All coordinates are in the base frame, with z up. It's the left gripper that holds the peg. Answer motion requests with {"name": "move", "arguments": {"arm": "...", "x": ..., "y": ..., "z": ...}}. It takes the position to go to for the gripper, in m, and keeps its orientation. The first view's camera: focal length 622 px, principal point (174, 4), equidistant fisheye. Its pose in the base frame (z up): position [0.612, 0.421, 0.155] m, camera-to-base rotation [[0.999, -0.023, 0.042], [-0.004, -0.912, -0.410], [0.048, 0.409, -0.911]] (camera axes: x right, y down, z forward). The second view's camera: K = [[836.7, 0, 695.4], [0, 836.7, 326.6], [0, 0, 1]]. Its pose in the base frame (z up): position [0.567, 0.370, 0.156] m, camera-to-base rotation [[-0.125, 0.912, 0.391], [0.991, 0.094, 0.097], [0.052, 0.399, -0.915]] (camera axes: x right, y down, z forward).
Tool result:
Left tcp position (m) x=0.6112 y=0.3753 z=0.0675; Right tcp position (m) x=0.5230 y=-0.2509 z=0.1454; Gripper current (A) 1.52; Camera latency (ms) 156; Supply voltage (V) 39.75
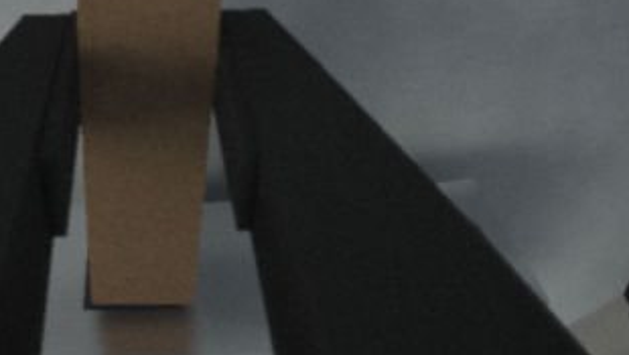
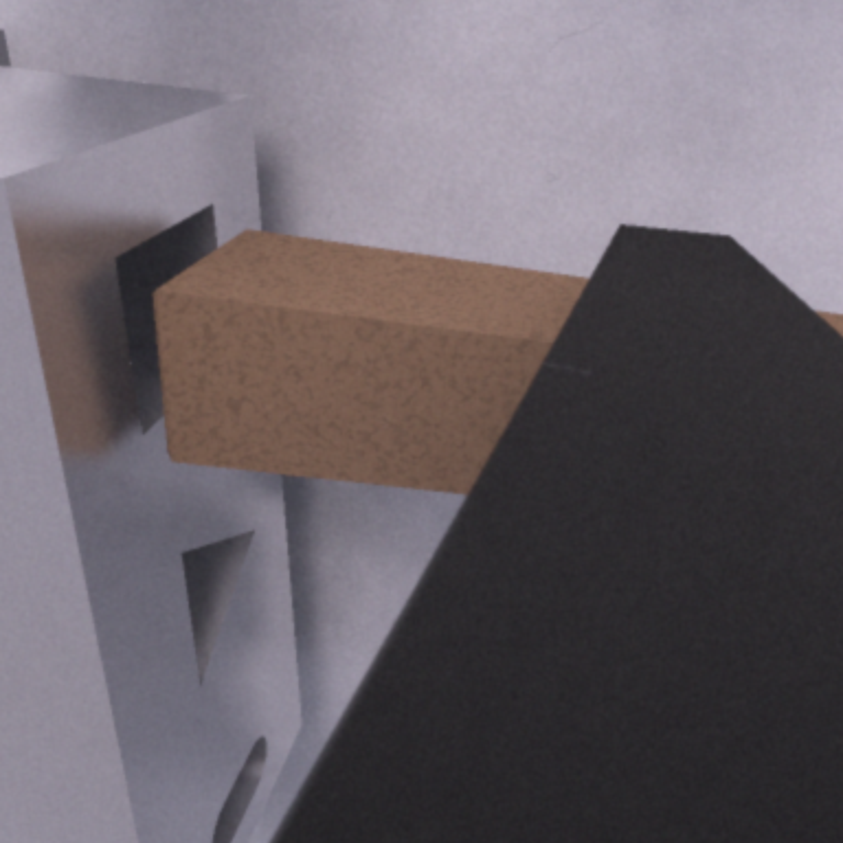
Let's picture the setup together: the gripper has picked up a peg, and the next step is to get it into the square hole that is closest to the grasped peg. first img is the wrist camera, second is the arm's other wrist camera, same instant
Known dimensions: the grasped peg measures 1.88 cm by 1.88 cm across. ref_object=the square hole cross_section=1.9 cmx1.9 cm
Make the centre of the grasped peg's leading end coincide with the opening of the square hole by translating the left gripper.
{"name": "move", "arguments": {"arm": "left", "x": 0.6092, "y": 0.3724, "z": 0.0660}}
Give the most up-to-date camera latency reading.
156 ms
